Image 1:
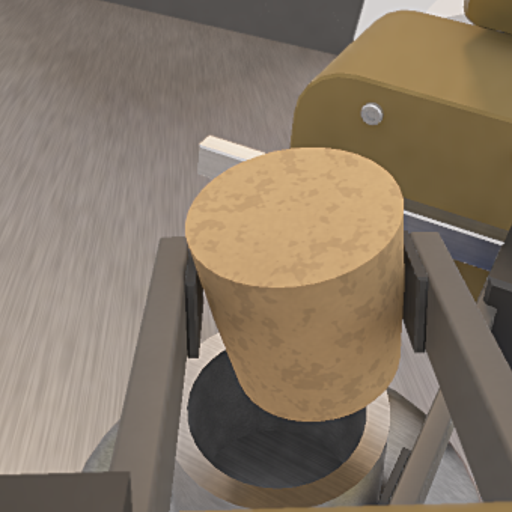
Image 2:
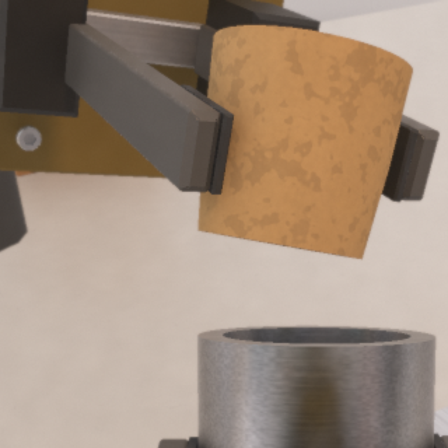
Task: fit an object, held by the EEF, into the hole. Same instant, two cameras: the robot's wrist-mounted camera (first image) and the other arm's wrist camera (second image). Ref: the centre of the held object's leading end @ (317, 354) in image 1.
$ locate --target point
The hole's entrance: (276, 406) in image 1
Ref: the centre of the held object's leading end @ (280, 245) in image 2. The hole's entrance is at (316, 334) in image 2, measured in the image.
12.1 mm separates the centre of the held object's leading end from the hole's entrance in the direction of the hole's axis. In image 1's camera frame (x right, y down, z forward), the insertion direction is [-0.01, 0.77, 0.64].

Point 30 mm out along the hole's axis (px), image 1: (278, 258)
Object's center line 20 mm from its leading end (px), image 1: (298, 240)
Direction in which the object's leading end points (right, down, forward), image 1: [0.14, 0.81, 0.57]
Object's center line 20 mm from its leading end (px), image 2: (306, 92)
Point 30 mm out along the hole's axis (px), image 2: (317, 109)
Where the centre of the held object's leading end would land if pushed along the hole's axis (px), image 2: (279, 336)
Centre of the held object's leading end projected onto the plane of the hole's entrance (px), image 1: (314, 408)

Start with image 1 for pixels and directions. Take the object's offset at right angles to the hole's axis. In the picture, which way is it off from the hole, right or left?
right

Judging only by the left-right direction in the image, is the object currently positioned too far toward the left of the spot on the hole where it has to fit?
No

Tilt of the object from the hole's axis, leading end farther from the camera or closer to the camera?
Closer

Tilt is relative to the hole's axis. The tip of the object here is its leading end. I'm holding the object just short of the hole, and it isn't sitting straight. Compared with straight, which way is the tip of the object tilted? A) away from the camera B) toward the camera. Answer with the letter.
B

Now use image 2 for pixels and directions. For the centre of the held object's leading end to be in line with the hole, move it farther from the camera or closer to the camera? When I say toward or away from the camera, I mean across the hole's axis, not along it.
Farther
